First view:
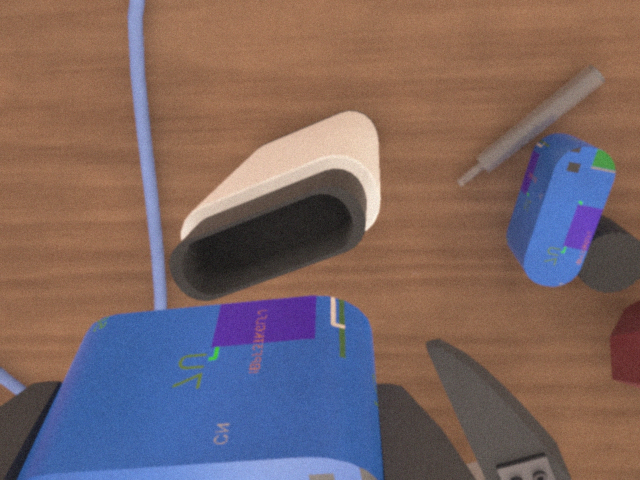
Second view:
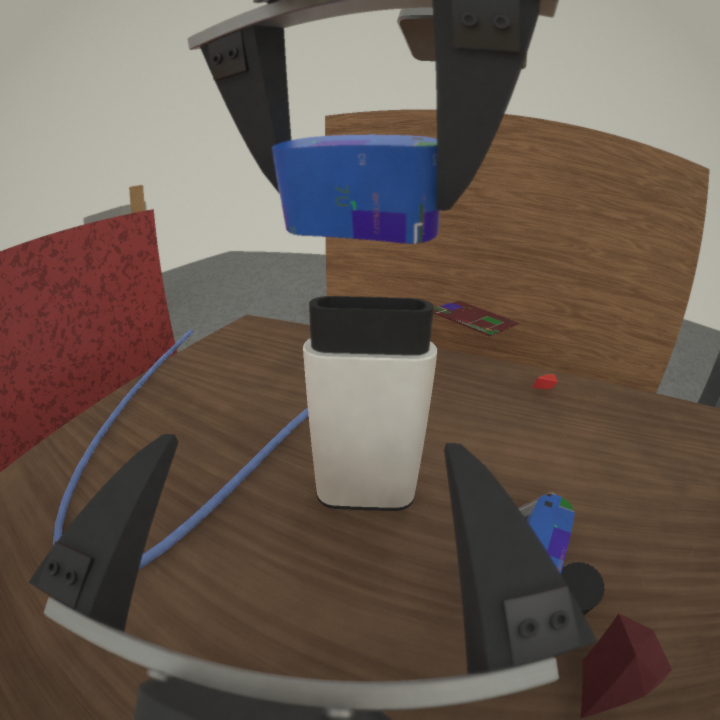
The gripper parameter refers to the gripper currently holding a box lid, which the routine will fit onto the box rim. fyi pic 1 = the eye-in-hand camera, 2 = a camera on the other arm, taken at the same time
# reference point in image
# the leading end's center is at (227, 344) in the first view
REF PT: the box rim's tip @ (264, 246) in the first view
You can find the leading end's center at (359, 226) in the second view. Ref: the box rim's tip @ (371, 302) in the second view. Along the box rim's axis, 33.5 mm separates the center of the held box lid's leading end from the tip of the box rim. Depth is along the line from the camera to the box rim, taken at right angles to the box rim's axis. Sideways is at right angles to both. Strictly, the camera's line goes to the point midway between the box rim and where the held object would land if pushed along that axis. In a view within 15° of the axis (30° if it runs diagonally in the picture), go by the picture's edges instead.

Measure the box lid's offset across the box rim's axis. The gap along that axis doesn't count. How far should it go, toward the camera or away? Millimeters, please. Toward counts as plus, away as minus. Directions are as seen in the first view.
+9 mm
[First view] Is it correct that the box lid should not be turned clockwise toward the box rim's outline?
Yes
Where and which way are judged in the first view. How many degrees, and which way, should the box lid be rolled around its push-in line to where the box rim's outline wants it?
15.7° counterclockwise.
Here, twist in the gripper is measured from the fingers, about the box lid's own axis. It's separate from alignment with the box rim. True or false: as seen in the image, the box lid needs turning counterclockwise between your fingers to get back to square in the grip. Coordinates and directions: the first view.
False
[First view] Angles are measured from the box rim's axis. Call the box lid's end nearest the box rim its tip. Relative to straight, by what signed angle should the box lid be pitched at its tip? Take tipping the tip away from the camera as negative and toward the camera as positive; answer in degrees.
-14.2°
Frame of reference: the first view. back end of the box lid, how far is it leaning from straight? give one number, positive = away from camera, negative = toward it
+14.2°
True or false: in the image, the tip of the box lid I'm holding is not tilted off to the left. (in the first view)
False
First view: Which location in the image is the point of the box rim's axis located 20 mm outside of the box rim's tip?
(247, 277)
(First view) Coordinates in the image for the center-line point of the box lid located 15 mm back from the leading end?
(215, 406)
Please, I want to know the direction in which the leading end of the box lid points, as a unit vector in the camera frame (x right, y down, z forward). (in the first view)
[0.02, -0.61, 0.79]
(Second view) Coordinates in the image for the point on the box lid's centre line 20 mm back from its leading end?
(356, 175)
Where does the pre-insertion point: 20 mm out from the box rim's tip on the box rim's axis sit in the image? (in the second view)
(372, 256)
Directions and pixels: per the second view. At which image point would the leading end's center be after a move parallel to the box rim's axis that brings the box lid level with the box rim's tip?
(358, 308)
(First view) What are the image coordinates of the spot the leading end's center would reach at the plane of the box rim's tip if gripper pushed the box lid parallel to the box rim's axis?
(259, 279)
